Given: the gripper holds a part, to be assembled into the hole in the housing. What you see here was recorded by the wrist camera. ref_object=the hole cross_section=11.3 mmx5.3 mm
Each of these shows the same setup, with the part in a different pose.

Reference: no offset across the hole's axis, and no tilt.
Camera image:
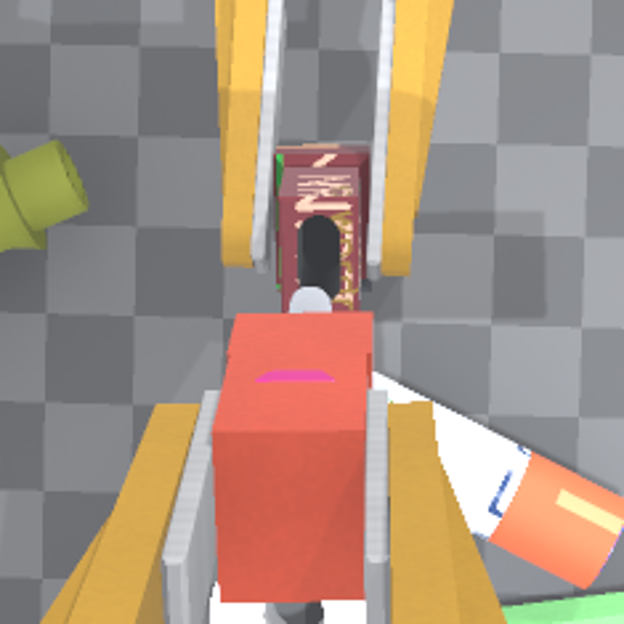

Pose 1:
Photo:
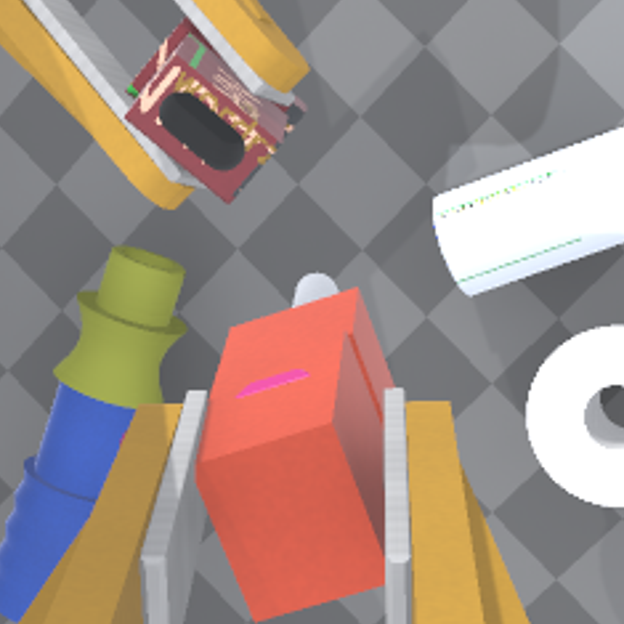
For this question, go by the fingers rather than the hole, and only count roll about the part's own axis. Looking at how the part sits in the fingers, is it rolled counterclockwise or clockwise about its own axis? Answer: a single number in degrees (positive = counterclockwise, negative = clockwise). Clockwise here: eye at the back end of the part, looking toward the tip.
18.6
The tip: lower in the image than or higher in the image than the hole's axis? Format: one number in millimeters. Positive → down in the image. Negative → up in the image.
15.8
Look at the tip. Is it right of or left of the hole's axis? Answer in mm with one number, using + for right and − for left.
14.7
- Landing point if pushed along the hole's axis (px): [331, 264]

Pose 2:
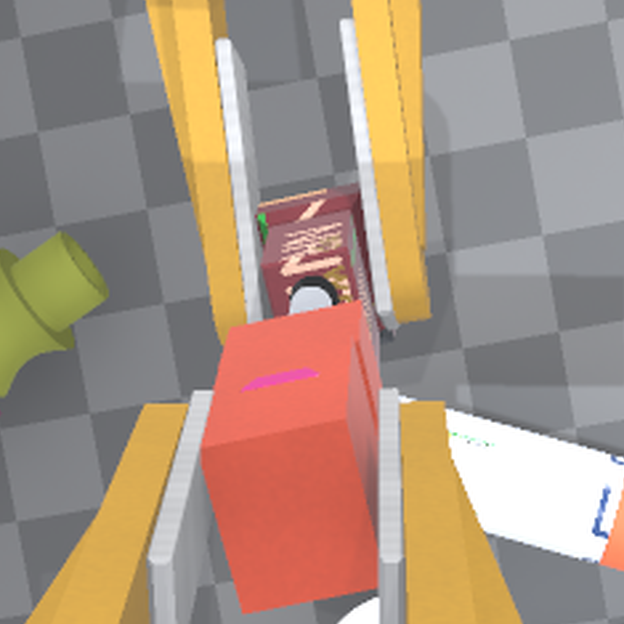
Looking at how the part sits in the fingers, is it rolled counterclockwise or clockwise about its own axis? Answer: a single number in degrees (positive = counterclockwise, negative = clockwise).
12.1
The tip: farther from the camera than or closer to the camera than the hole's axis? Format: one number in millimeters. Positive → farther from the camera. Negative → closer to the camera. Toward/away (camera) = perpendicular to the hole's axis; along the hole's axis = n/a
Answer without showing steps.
-0.1
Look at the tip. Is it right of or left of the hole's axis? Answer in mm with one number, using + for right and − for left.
-0.2
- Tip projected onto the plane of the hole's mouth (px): [318, 324]

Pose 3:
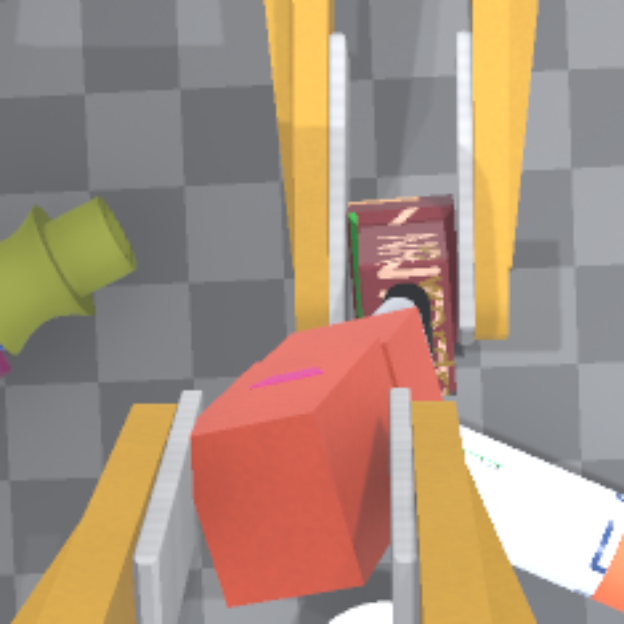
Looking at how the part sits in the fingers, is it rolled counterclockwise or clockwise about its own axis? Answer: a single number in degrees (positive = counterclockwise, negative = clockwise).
15.6
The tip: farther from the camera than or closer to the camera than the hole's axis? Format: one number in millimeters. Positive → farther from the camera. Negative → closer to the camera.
0.1
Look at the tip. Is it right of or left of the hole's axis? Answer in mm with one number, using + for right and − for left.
-0.1
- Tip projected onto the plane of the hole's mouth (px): [407, 332]

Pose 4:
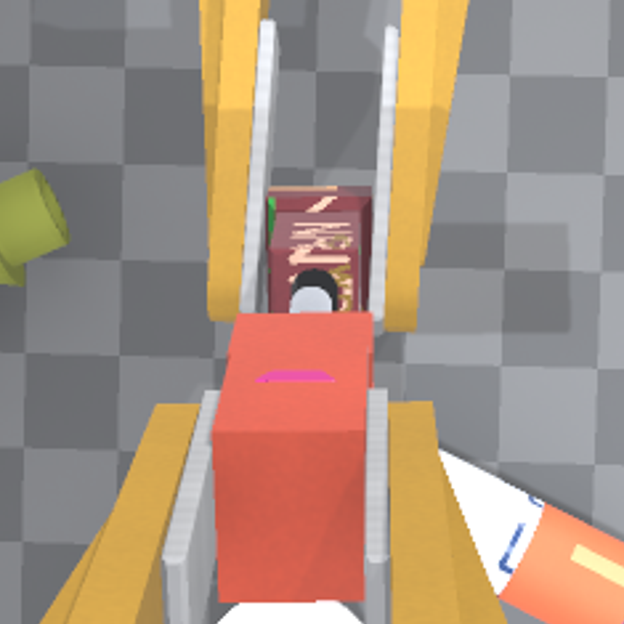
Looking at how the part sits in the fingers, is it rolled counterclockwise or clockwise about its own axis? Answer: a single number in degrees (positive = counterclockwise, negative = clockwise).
0.0
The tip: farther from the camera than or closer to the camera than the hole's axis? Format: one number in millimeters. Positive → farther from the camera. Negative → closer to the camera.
0.0
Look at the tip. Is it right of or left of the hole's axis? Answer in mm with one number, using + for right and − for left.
-0.2
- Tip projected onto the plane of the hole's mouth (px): [313, 317]

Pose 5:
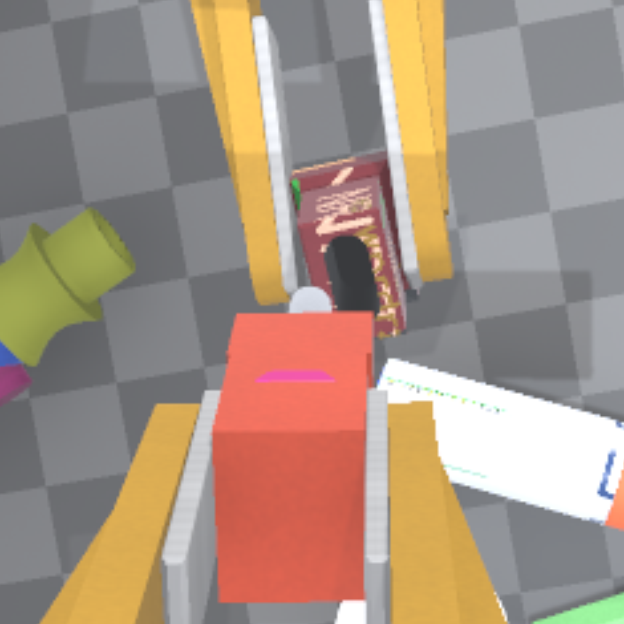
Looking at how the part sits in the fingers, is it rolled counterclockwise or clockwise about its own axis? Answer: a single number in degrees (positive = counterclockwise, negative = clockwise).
0.0
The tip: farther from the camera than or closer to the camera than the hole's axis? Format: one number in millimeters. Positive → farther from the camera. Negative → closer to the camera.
0.8
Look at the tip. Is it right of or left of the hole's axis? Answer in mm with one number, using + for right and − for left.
-4.2
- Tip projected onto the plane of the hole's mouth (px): [316, 284]

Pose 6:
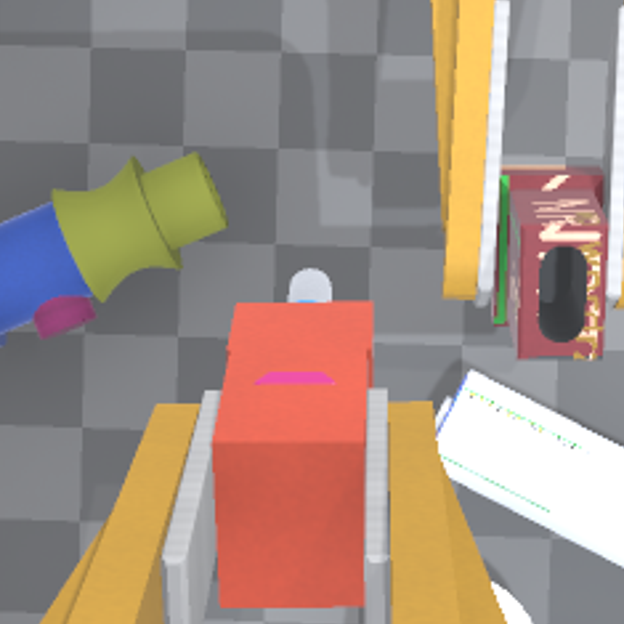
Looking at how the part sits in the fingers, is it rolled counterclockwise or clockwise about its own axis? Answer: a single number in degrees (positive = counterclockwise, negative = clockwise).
0.0
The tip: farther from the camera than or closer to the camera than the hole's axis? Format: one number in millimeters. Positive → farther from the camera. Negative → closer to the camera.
-3.4
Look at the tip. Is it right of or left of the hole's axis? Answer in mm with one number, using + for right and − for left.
-27.4
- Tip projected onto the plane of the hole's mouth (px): [313, 293]
